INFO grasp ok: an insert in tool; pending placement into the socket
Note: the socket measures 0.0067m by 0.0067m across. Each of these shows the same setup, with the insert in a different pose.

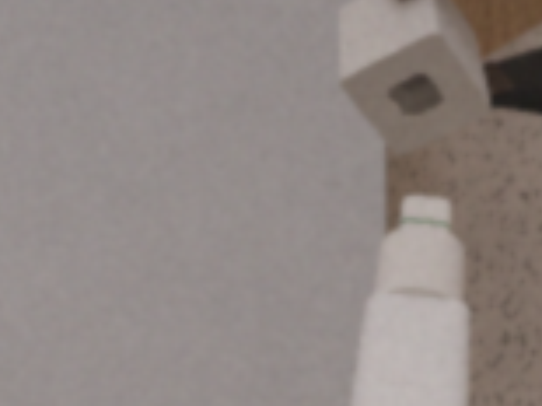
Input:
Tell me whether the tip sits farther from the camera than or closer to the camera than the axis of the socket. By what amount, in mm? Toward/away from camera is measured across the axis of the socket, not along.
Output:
Farther, 1 mm
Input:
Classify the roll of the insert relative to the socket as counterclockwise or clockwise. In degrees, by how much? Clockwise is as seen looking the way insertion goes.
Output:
Clockwise, 35 degrees
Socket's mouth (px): [416, 96]
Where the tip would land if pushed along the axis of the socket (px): [414, 103]

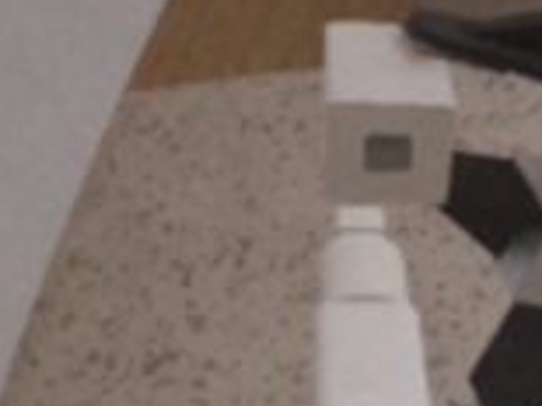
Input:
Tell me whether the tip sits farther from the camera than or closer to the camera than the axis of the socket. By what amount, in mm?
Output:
Farther, 5 mm
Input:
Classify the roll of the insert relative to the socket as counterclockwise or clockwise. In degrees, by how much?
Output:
0 degrees
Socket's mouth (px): [388, 155]
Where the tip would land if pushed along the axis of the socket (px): [356, 183]

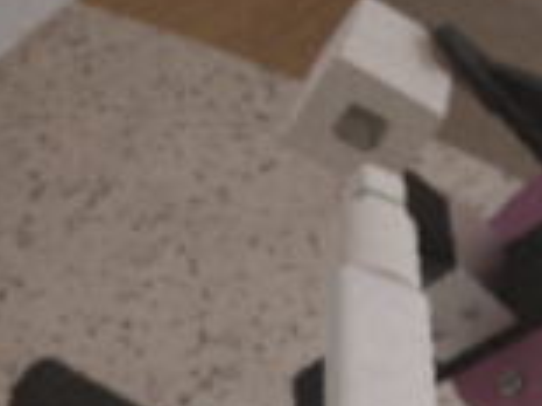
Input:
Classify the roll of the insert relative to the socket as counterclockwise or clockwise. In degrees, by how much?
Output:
Counterclockwise, 2 degrees
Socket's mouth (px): [360, 129]
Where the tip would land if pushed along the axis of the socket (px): [386, 135]

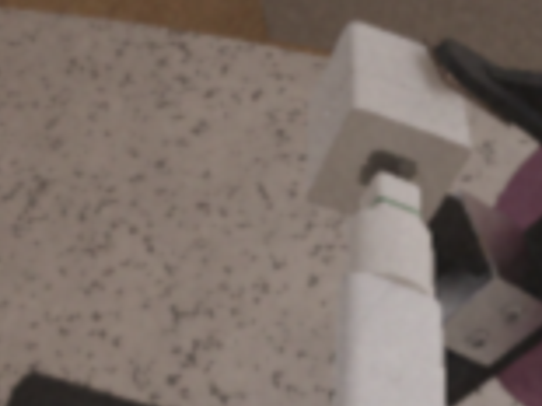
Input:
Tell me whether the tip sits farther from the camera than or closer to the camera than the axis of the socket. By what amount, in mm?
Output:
0 mm
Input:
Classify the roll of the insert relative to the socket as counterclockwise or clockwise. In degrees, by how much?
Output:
Clockwise, 3 degrees
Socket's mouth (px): [387, 174]
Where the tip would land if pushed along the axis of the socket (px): [388, 174]

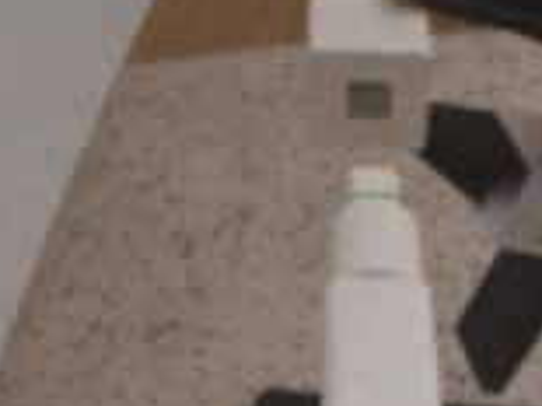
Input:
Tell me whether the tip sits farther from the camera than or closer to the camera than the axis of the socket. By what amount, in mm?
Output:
0 mm
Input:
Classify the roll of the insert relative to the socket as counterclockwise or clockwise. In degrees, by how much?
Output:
0 degrees
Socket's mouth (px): [367, 101]
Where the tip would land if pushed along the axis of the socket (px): [367, 101]

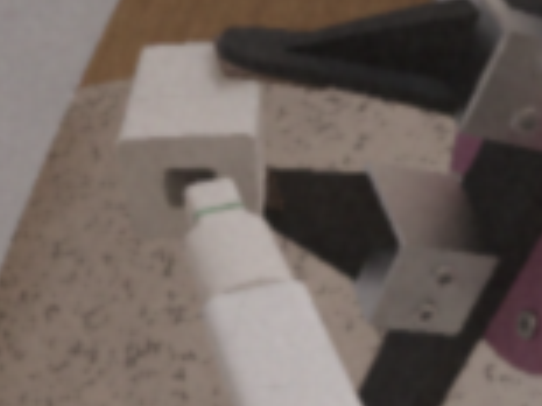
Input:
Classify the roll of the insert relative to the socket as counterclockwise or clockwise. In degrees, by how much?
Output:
Clockwise, 1 degree
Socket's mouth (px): [191, 189]
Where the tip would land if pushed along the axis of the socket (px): [210, 189]
